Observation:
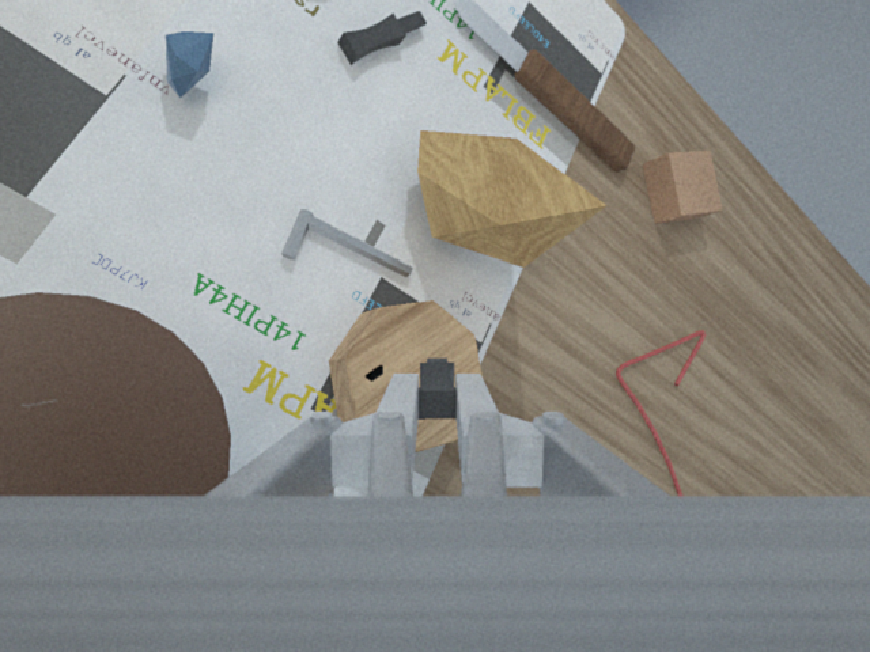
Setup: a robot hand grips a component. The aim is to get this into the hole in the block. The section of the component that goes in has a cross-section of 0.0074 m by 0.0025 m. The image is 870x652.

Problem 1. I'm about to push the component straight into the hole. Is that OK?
No. Swing the component's rear end 16 degrees up in the image and 29 degrees away from the camera, pivoting on its leading end. Roll it 29 degrees counterclockwise, as seen from its rear end. Shift the component 3.3 mm down in the image and 13.0 mm towards the camera. Then guide it straight in.
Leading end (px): [437, 360]
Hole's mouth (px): [375, 373]
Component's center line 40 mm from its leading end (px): [437, 397]
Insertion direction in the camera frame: [-0.47, 0.10, 0.88]
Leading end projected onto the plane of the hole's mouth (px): [405, 363]
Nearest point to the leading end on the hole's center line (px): [404, 372]
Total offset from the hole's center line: 13.4 mm
